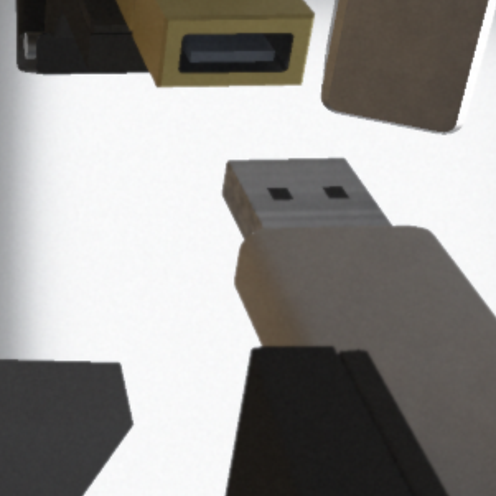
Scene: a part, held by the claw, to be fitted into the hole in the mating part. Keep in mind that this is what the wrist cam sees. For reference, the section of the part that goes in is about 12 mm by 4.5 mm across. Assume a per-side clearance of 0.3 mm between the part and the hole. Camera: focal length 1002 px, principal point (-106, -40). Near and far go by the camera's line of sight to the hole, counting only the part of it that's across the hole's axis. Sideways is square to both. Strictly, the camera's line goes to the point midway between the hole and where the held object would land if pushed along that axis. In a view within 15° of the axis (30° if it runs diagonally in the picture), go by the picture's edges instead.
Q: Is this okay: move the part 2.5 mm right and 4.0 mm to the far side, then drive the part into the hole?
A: Not yet. That move goes the wrong way. Move the part 2.5 mm right and 4.0 mm to the near side. Then guide it straight in.
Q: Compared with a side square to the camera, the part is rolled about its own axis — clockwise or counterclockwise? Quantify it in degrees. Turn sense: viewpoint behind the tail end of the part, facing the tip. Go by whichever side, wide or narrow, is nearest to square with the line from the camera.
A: 32° clockwise
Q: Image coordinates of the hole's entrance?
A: (235, 53)
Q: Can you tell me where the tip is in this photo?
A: (282, 175)
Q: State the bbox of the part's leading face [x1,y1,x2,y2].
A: [220, 155, 345, 194]
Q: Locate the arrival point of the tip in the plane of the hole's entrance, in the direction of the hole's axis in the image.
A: (231, 88)
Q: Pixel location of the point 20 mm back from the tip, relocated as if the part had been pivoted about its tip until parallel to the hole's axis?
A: (369, 323)
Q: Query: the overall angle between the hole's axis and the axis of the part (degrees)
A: 1
